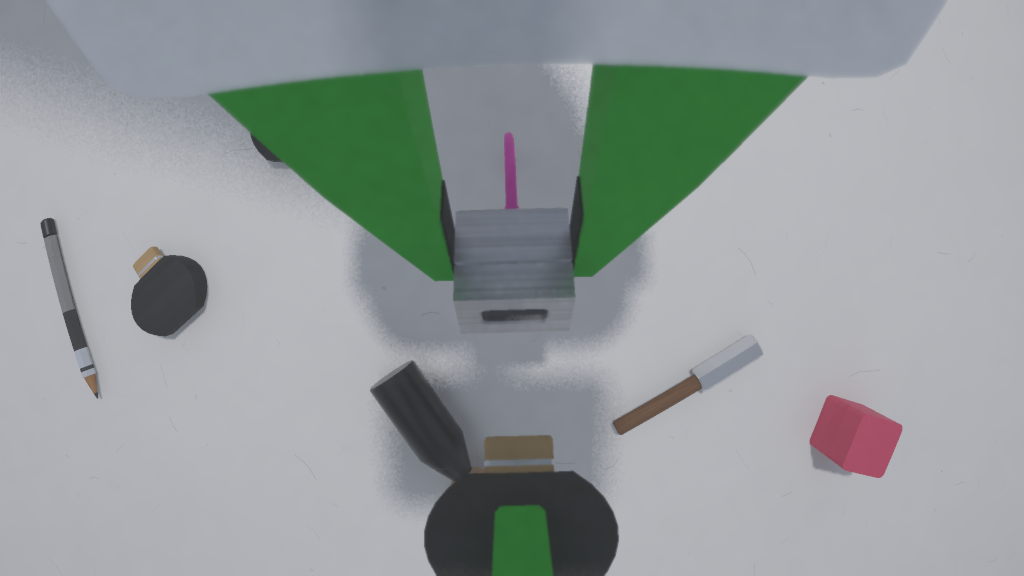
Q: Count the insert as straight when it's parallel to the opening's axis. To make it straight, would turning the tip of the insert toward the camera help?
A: No
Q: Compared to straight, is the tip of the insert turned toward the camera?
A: Yes
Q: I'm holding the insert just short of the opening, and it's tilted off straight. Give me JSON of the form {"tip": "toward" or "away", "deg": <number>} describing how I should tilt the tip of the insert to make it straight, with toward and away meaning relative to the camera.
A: {"tip": "away", "deg": 3}
